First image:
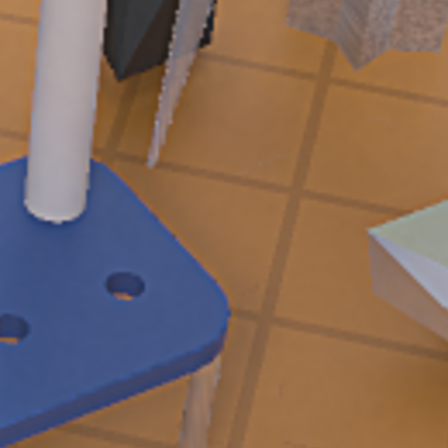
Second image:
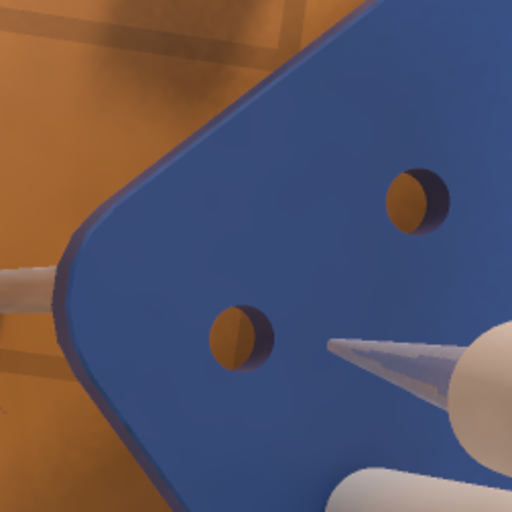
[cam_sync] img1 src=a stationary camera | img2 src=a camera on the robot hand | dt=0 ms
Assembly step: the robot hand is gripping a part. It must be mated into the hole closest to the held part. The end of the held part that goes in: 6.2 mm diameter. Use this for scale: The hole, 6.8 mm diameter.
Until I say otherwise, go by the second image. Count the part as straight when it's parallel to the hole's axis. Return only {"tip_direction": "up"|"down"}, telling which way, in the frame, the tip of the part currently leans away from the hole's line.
{"tip_direction": "up"}

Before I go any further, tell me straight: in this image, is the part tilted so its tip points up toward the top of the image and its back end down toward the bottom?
Yes

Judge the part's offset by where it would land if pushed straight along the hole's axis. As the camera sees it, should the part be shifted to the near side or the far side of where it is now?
the far side

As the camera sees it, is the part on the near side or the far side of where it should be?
the near side

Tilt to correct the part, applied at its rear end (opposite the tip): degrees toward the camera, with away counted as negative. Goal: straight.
-6°
